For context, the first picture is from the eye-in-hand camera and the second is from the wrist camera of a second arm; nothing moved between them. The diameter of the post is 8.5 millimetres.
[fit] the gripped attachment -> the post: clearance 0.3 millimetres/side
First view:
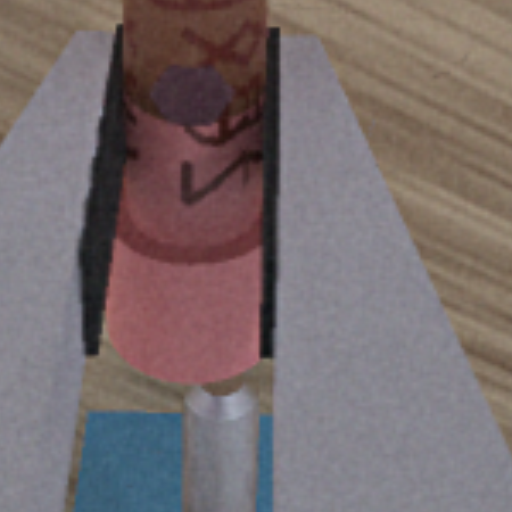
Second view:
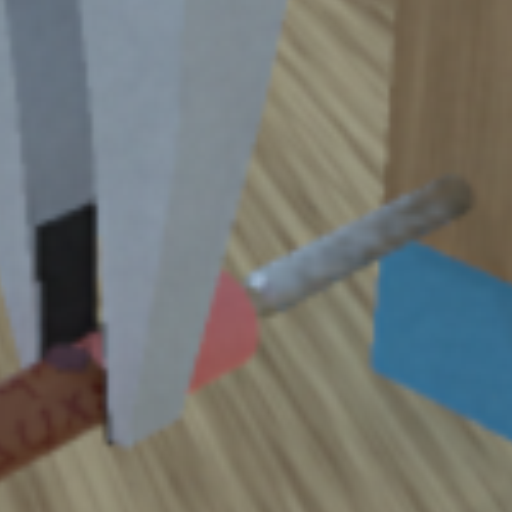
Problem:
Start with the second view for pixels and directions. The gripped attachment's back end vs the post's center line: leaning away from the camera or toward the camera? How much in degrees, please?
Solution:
0°

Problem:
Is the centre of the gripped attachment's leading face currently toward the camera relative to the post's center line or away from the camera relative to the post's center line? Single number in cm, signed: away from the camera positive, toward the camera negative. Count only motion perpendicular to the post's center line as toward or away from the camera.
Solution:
-0.41

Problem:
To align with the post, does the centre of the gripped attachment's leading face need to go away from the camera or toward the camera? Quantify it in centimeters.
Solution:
Away, 0.41 cm
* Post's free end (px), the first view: (221, 378)
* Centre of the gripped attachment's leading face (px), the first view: (194, 319)
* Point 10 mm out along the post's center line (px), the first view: (222, 311)
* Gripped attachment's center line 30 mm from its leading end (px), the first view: (195, 86)
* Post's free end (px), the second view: (254, 298)
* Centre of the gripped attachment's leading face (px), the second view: (219, 314)
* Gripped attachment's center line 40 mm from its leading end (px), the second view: (38, 409)
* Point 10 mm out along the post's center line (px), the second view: (214, 319)
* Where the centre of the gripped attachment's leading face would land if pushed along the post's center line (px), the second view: (267, 290)
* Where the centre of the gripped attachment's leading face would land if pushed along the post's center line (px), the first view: (194, 399)
